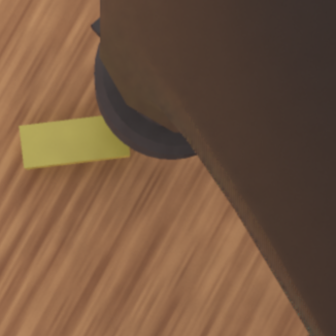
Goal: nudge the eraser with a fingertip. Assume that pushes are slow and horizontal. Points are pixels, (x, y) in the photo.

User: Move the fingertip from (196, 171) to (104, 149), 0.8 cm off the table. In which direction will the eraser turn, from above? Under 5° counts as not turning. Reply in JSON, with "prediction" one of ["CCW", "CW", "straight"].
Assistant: {"prediction": "straight"}
